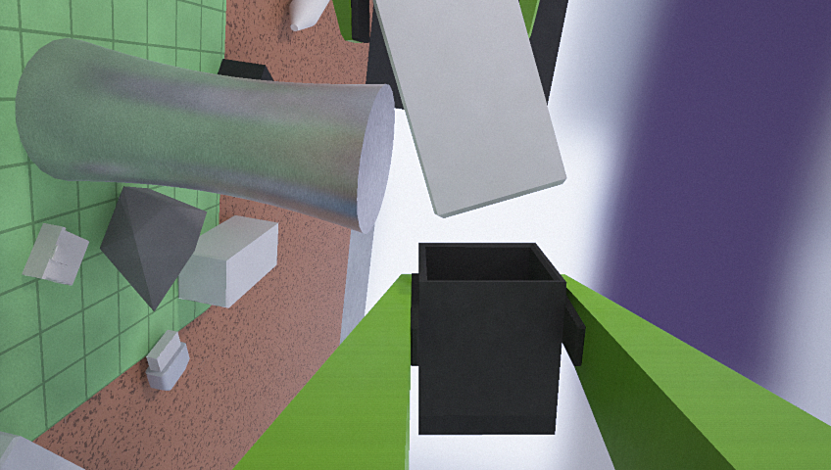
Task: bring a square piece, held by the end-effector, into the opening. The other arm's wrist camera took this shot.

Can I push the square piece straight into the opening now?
Not yet. Swing the square piece's rear end 18 degrees right and 10 degrees toward the camera, pivoting on its tip. Move the square piece 2 mm left and 2 mm away from the camera. Then slide it straight in.
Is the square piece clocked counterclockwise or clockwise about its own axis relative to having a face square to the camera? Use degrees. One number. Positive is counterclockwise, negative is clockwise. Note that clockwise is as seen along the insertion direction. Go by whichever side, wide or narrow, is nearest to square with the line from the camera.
8
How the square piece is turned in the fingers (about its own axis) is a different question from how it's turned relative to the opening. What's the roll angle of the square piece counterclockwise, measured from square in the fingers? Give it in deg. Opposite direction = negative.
13
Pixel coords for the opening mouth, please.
[484, 259]
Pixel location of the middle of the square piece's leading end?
[494, 202]
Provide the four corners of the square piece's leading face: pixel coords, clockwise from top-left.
[439, 216], [536, 188], [562, 184], [443, 218]
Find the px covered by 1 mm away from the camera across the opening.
1.0
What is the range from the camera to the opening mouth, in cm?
16.1 cm
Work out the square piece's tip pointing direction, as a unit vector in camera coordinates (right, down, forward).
[0.28, 0.96, 0.05]
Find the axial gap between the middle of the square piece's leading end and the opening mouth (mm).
18
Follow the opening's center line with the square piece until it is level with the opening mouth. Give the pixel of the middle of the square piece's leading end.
[492, 261]
